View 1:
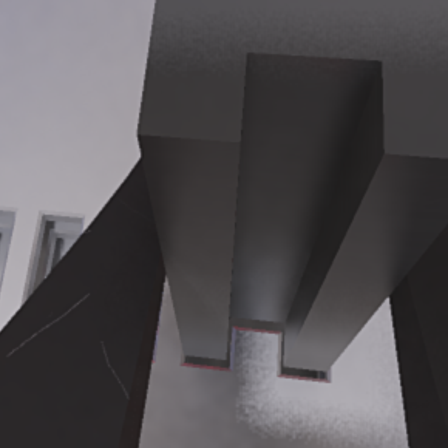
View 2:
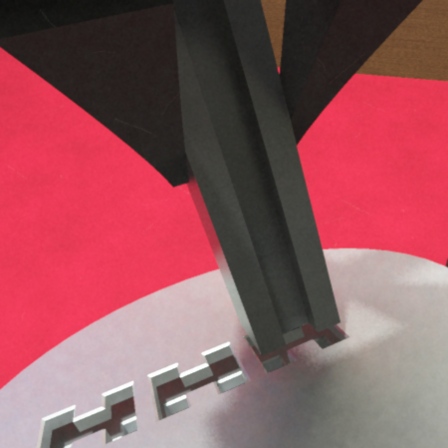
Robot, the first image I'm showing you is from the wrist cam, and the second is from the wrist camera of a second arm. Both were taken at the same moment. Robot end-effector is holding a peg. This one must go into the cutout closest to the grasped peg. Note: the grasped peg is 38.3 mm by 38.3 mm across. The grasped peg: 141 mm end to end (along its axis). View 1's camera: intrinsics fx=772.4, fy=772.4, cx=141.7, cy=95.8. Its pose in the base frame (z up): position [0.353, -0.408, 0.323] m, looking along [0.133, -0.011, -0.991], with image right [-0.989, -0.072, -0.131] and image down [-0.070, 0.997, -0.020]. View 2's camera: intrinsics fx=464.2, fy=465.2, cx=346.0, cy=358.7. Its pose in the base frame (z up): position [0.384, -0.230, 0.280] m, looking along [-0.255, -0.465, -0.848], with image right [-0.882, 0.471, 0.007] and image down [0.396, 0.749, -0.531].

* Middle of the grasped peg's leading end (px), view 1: [258, 292]
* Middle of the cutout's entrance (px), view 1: [258, 299]
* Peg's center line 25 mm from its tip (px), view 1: [263, 267]
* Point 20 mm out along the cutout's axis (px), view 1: [262, 281]
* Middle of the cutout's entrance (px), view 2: [293, 336]
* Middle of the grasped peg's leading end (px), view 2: [288, 322]
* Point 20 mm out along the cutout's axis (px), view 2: [281, 300]
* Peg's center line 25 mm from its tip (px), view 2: [272, 274]
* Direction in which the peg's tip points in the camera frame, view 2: [0.21, 0.81, 0.55]
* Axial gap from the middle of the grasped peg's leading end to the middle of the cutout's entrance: 8.1 mm
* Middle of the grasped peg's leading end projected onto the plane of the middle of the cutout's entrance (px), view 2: [292, 337]
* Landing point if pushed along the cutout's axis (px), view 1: [257, 299]

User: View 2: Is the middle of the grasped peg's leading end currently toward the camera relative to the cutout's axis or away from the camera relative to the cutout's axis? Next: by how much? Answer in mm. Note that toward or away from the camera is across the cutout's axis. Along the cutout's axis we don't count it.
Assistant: Toward, 0.1 mm

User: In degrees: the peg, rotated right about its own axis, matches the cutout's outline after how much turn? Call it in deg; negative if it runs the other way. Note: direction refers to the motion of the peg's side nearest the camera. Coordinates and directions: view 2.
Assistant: 0

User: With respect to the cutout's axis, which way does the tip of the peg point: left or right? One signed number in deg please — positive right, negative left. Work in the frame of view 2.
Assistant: 0

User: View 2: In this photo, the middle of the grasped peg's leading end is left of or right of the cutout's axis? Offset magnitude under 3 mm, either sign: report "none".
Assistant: none
